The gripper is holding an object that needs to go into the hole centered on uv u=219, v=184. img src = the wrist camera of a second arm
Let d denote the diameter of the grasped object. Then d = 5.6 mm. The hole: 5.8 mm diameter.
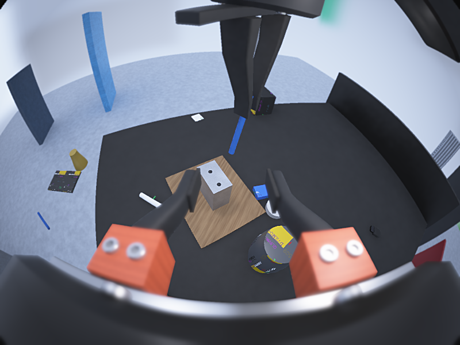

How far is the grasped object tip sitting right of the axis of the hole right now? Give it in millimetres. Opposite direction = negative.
9.1
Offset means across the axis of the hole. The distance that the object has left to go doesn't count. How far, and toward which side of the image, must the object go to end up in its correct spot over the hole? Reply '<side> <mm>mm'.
left 9.1mm
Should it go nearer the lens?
No
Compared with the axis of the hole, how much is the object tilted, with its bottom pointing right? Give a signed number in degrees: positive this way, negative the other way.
-8
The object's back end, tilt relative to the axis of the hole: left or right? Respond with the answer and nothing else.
right
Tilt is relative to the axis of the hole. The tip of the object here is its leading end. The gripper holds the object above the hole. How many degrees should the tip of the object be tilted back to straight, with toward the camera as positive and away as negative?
-13°
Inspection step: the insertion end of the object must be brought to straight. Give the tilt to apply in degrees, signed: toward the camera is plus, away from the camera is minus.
-13°
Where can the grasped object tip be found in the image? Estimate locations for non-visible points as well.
(231, 152)
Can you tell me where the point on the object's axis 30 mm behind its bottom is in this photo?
(240, 126)
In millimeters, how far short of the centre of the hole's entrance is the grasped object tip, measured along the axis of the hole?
65.0 mm
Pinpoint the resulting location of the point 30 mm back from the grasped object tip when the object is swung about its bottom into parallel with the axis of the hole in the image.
(235, 129)
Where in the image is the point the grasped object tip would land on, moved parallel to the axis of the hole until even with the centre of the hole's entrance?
(225, 187)
